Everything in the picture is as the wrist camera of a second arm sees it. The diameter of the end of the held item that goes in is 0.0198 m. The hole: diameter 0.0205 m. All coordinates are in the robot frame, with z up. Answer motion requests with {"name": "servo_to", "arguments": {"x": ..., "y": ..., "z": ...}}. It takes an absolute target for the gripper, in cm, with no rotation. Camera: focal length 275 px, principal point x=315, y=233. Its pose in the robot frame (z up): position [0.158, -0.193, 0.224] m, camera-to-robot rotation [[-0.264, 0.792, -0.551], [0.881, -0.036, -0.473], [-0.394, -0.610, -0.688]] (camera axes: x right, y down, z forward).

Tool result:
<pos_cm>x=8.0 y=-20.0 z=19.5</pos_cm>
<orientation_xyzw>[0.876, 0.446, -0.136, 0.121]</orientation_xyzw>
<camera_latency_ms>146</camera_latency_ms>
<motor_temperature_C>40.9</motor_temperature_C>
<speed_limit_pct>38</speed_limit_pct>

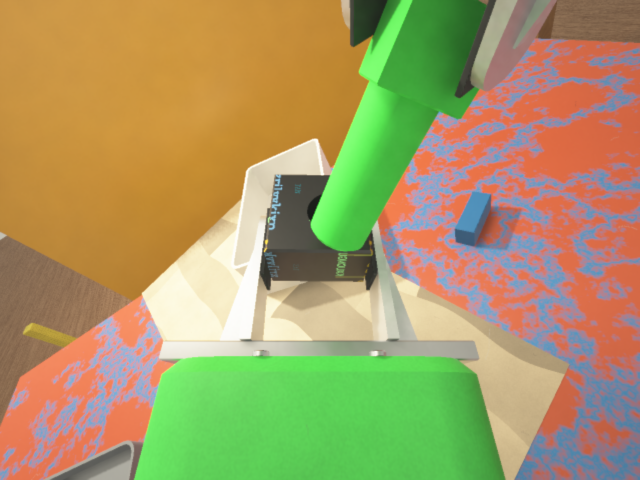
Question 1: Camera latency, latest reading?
146 ms
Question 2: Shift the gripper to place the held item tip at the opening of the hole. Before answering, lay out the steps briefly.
Now at x=8.0 y=-20.0 z=19.5
Move by x=-1.6 y=-0.7 z=-0.4
x: 8.0 - 1.6 = 6.4
y: -20.0 - 0.7 = -20.7
z: 19.5 - 0.4 = 19.1
So: {"name": "servo_to", "arguments": {"x": 6.4, "y": -20.7, "z": 19.1}}
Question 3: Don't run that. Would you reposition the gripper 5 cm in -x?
{"name": "servo_to", "arguments": {"x": 3.0, "y": -20.0, "z": 19.5}}
